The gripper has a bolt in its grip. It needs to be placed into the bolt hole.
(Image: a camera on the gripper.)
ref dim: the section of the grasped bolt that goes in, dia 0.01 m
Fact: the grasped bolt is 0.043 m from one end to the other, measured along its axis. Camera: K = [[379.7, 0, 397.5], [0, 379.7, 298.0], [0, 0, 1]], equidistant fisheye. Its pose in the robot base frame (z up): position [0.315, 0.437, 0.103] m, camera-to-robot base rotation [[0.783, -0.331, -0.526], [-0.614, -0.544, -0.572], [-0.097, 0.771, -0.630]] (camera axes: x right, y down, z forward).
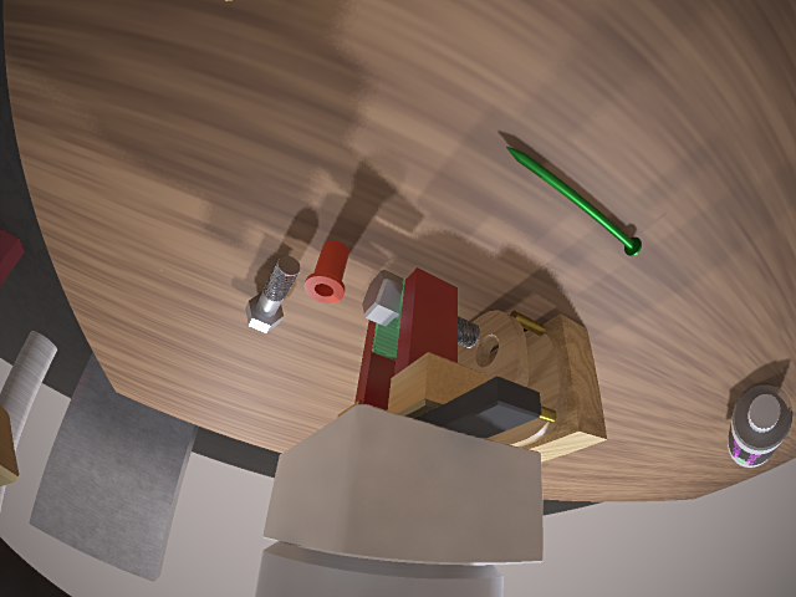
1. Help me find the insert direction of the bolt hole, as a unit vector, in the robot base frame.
[0.36, -0.93, 0.00]

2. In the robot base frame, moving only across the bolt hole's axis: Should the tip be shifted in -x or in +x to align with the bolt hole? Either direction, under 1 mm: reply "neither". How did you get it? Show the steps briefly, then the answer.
Move down in the image ≈ 2.7 mm, along [-0.61, -0.24, 0.76]
Move away from the camera ≈ 3.7 mm, along [-0.71, -0.28, -0.65]
x: 2.7 × -0.61 + 3.7 × -0.71 = -4.3 mm
So: -x

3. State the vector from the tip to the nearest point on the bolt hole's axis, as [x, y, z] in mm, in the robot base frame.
[-4.2, -1.7, -0.3]

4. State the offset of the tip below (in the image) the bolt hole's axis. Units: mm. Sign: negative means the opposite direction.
-2.7

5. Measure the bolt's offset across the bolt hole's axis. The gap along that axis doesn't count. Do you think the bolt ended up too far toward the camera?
Yes

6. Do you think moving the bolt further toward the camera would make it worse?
Yes
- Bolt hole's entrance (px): [486, 350]
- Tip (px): [472, 336]
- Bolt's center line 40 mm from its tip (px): [381, 296]
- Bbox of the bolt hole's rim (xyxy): [477, 337, 496, 364]
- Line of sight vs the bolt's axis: 57°
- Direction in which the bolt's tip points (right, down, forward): [0.86, 0.39, 0.34]
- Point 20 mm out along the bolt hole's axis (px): [447, 333]

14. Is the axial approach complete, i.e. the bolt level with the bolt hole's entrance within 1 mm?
No
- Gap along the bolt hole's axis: 11.4 mm
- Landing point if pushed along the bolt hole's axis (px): [494, 346]
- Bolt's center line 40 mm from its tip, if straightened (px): [381, 296]
